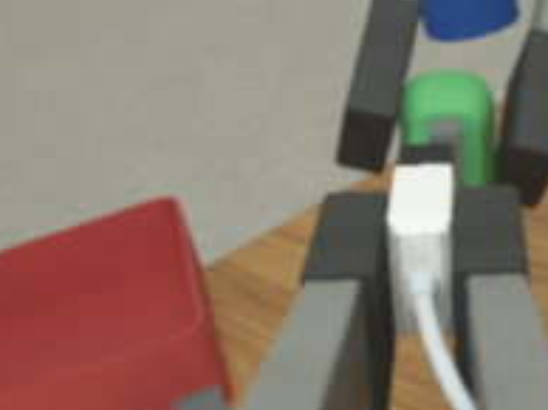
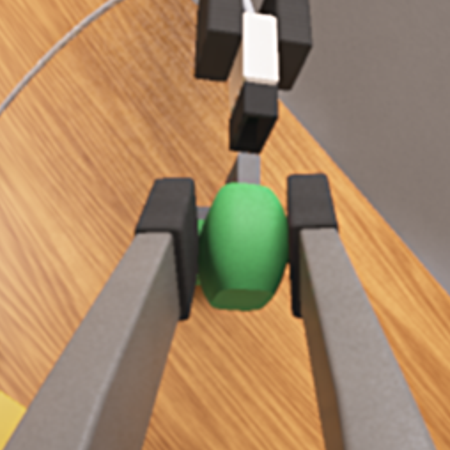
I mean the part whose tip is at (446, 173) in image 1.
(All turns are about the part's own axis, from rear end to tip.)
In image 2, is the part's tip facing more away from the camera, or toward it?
Away
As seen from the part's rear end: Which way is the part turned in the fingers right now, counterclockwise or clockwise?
Clockwise
